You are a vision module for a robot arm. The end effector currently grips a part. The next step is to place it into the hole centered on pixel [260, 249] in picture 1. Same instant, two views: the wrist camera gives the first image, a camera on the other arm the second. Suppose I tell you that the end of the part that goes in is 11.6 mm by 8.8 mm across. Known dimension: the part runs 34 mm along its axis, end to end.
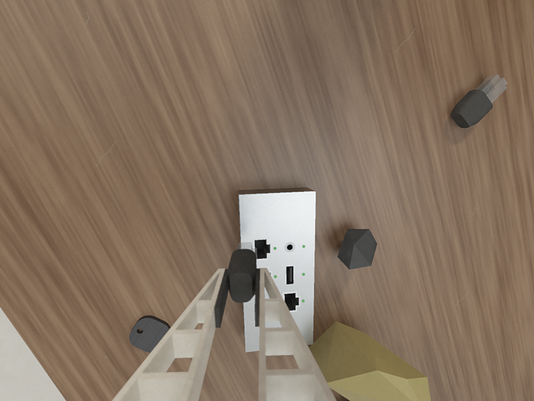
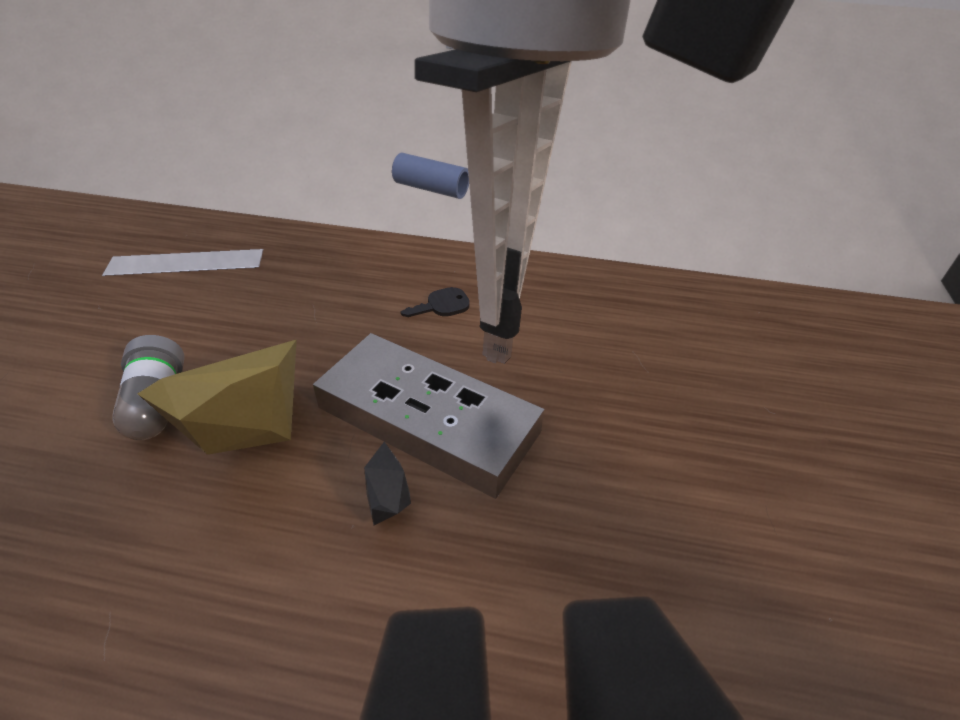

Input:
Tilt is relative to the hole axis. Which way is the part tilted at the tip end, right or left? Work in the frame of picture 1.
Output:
Right
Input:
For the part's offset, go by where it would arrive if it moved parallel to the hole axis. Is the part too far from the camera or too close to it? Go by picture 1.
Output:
Too close to the camera, by 9.6 mm.
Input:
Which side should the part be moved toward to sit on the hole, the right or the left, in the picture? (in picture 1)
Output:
right
